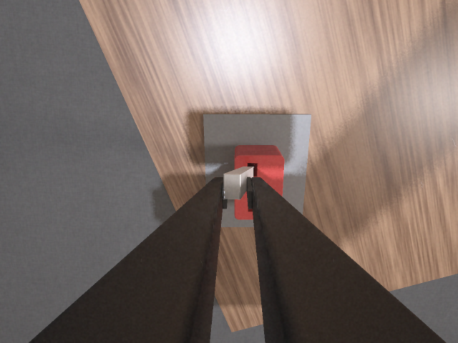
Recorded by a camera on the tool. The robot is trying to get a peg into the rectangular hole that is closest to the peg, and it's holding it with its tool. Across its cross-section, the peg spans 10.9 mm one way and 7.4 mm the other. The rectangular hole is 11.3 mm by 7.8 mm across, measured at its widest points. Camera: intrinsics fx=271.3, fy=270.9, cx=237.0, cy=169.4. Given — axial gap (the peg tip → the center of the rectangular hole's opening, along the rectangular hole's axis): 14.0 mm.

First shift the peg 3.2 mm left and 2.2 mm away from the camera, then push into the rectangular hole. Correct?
No. That move goes the wrong way. Swing the peg's tail end 5° right and 16° away from the camera, pivoting on its tip. Shift the peg 3.2 mm right and 2.2 mm away from the camera. Then slide it straight in.

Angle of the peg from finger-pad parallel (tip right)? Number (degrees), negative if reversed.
+7

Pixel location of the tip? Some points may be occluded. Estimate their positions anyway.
[248, 174]

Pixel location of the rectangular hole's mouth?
[252, 170]

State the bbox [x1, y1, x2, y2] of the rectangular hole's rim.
[246, 163, 257, 177]

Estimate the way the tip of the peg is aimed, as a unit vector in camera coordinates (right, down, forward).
[0.13, -0.05, 0.99]

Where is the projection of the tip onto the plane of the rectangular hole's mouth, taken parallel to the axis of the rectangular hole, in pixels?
[247, 168]

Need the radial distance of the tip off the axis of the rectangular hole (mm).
3.9 mm
